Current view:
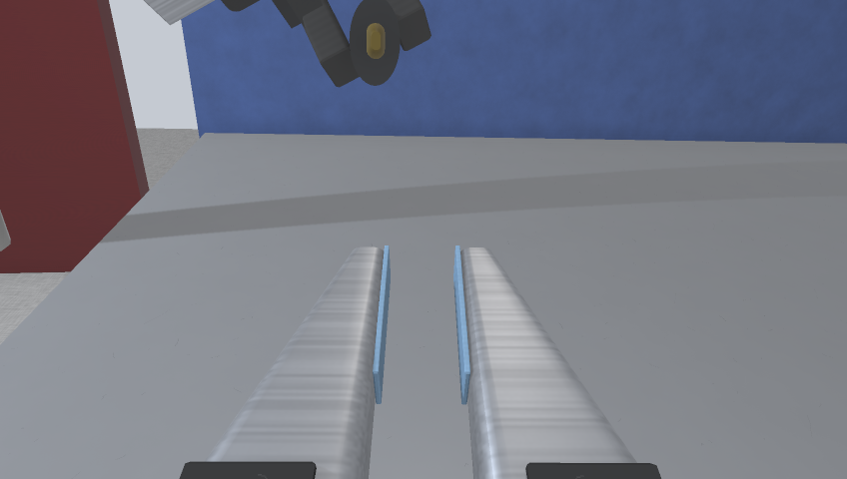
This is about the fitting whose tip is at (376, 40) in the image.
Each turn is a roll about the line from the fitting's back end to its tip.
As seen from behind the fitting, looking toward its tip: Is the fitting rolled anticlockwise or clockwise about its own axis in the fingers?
anticlockwise

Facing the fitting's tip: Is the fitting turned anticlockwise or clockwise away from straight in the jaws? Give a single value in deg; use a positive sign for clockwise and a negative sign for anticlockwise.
29

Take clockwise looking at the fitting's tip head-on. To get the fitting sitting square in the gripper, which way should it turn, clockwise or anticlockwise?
anticlockwise
